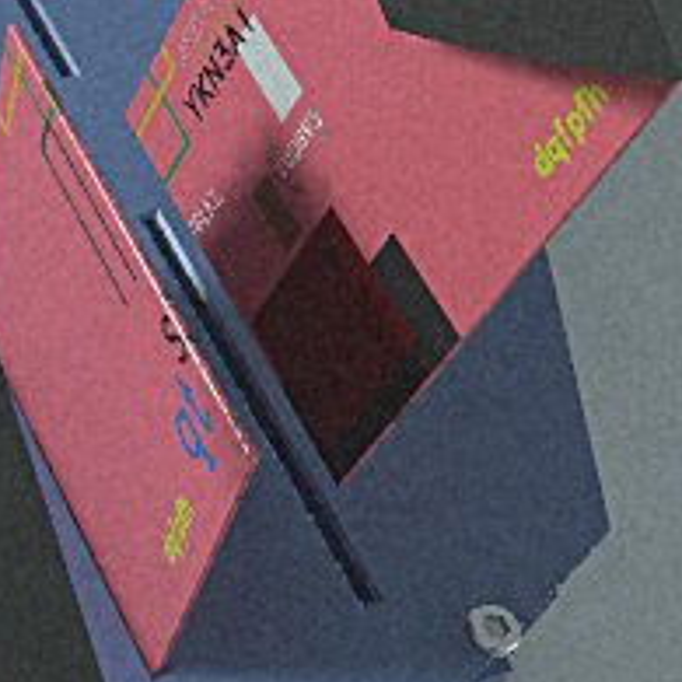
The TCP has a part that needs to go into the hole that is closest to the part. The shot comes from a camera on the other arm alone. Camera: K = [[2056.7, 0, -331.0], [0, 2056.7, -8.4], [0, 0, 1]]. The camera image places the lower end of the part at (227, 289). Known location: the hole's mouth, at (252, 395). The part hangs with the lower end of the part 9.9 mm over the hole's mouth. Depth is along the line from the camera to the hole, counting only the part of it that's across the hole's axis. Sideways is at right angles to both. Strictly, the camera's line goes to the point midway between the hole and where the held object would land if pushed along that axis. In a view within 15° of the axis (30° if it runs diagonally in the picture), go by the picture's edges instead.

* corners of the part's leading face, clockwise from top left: (129, 124), (135, 123), (337, 475), (330, 476)
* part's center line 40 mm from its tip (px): (361, 83)
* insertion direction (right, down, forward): [0.01, 0.63, 0.78]
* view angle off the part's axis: 41°
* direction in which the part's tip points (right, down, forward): [-0.16, 0.65, 0.74]
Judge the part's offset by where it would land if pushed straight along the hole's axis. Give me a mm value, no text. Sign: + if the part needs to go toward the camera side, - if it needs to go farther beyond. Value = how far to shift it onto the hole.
6.4
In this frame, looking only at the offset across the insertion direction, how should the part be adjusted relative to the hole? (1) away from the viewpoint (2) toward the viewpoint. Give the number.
2
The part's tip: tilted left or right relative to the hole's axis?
left
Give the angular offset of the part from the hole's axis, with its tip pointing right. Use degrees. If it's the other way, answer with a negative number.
-8
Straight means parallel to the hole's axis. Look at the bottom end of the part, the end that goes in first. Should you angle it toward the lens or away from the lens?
away
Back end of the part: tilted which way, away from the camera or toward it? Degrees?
Away from the camera, 7°
